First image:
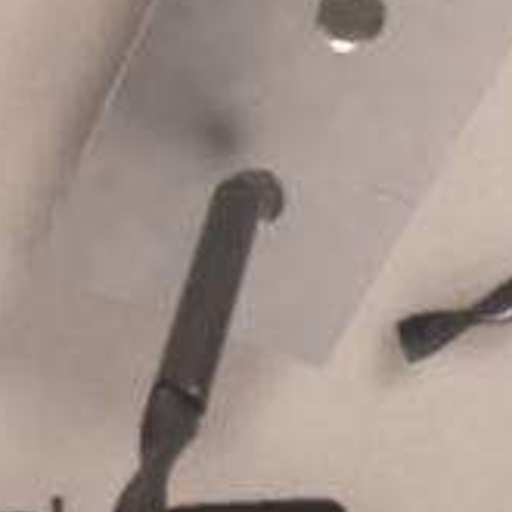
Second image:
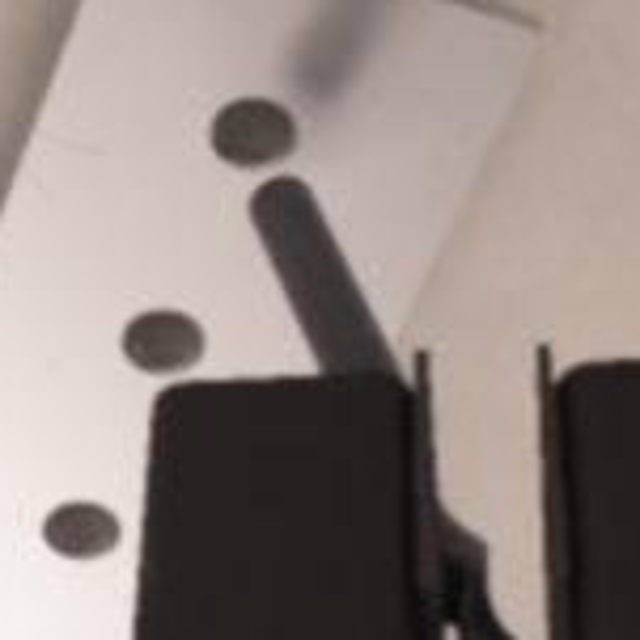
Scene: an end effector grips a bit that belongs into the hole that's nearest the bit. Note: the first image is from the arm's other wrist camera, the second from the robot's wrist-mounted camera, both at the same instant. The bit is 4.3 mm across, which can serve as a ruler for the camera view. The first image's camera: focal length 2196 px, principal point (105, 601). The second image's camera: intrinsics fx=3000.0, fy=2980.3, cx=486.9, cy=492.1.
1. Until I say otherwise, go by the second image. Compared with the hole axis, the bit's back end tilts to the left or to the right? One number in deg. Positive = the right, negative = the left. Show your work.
Leading end at (279, 202)
30 mm back along its center line: (401, 457)
If it were straight, that would be at (281, 509)
The difference has a component of 120.0 px to the right
At about 18.33 px/mm, that's 120.0 / 18.33 = 6.5 mm
Its back end leans asin(6.5 / 30) = 13° that way, so its leading end points to the left
So: 13
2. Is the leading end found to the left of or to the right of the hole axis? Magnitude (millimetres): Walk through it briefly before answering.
Leading end at (279, 202), hole at (254, 134)
Gap along the axis ≈ 4.1 mm
Pushed straight in, it lands at (279, 166)
Its miss has a component of 25.2 px to the right
Scale that way ≈ 15.87 px/mm
Offset = 25.2 / 15.87 = 1.6 mm
So: 1.6 mm right
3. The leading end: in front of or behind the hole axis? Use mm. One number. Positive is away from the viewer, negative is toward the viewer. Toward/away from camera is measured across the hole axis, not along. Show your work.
The second image: leading end at (279, 202), hole at (254, 134)
The first image: leading end at (238, 197), hole at (252, 198)
Let g be the gap along the axis, d the offset away from the second image's camera, and s the offset to the right in the second image
s ≈ 1.6 mm
In the second image it looks 4.2 mm out along the axis: 0.54 g + 0.84 d - 0.01 s = 4.2
In the first image it looks -0.2 mm out along the axis: 0.52 g - 0.84 d - 0.16 s = -0.2
Solving: g = 4.0 mm, d = 2.4 mm
So: 2.4
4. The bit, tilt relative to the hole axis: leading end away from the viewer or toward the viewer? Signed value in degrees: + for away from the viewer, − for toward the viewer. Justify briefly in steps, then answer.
Leading end at (279, 202)
30 mm back along its center line: (401, 457)
If it were straight, that would be at (281, 509)
The difference has a component of 41.9 px toward the viewer
At about 14.03 px/mm, that's 41.9 / 14.03 = 3.0 mm
Its back end leans asin(3.0 / 30) = 6° that way, so its leading end points away from the viewer
So: 6
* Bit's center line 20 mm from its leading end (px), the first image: (191, 355)
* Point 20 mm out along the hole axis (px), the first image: (268, 336)
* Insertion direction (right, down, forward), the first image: [-0.01, -0.66, 0.75]
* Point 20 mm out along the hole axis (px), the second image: (253, 322)
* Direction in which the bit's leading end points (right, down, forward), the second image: [-0.28, -0.54, 0.79]
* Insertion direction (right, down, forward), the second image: [-0.06, -0.64, 0.77]
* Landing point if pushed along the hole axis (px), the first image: (236, 172)
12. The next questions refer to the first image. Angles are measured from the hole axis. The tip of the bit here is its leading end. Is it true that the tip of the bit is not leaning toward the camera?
No
